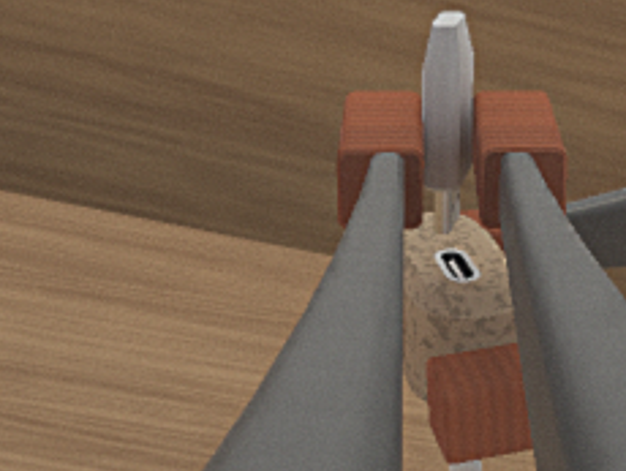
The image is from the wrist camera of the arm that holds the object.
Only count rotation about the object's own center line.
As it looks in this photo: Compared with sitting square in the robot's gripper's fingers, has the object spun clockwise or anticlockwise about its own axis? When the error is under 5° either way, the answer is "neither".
clockwise
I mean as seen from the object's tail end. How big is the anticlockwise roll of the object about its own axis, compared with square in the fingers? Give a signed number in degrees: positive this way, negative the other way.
-14
